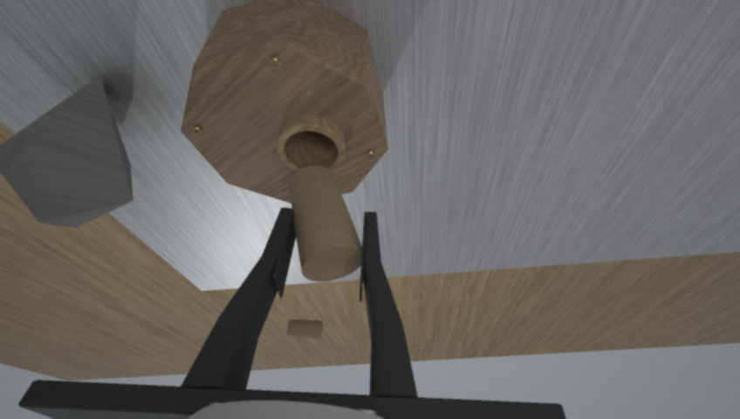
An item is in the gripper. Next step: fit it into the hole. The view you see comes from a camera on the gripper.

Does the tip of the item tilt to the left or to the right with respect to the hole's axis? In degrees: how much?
15.1 degrees left
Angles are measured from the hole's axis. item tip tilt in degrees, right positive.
-15.1
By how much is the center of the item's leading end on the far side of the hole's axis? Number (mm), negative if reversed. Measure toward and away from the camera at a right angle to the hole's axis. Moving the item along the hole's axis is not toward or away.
9.8
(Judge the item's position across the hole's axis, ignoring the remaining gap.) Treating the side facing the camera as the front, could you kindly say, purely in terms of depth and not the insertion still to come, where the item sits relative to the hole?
Behind it
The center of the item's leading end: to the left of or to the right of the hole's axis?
Right
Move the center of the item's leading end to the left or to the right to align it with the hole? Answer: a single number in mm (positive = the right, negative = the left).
-1.6
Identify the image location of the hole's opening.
(311, 152)
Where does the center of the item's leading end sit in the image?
(312, 182)
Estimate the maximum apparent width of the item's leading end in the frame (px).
46
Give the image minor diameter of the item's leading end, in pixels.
31
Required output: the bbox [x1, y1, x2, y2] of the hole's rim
[283, 130, 338, 170]
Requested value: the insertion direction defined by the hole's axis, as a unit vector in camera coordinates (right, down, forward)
[-0.03, -0.79, 0.61]
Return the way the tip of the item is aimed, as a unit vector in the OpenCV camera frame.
[-0.29, -0.76, 0.58]
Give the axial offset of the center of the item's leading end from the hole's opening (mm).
8.7
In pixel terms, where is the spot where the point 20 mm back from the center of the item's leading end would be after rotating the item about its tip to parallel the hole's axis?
(308, 220)
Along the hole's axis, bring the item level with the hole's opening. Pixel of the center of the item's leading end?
(313, 168)
